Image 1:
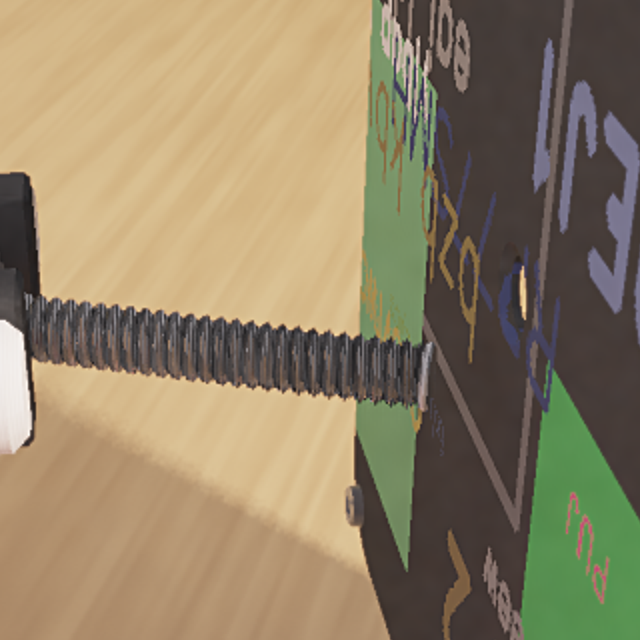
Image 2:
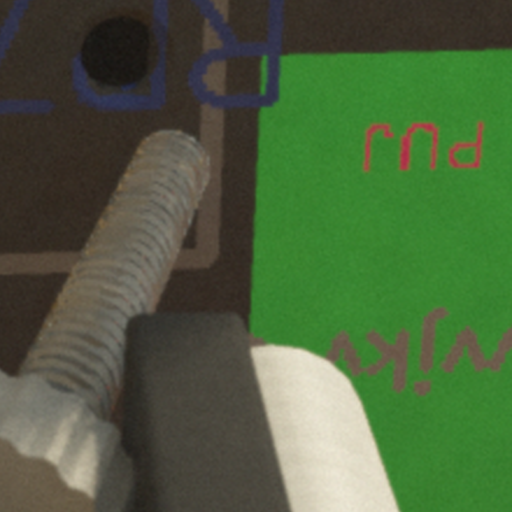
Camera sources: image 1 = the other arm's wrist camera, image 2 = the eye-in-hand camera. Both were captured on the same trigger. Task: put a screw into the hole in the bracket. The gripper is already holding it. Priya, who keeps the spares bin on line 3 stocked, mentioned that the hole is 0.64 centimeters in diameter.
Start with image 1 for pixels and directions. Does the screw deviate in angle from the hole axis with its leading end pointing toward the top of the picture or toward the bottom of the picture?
down
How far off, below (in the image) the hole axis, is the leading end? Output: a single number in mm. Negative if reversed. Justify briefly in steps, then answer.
Leading end at (431, 377), hole at (511, 293)
Gap along the axis ≈ 7.2 mm
Pushed straight in, it lands at (515, 372)
Its miss has a component of 78.4 px toward the bottom of the picture
Scale that way ≈ 12.0 px/mm
Offset = 78.4 / 12.0 = 6.5 mm
=> 6.5
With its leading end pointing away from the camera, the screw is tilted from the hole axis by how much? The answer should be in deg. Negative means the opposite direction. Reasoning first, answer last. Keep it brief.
If it were straight, the screw would be seen about 78° from end-on
It's seen about 96° from end-on
Its back end leans 96 - 78 = 18° further from the camera, so its leading end points nearer to the camera
=> -18
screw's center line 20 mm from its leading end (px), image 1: (199, 348)
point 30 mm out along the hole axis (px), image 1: (152, 312)
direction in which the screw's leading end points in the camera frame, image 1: [0.98, 0.13, -0.16]
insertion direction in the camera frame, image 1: [0.99, -0.07, 0.14]
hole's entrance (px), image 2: (121, 58)
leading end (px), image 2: (173, 163)
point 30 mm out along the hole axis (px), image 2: (185, 249)
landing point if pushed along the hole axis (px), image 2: (158, 122)
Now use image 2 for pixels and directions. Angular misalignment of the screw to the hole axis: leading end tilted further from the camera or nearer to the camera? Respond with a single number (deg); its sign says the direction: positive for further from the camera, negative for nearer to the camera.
7
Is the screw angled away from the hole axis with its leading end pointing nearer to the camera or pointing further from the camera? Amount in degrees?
7° further
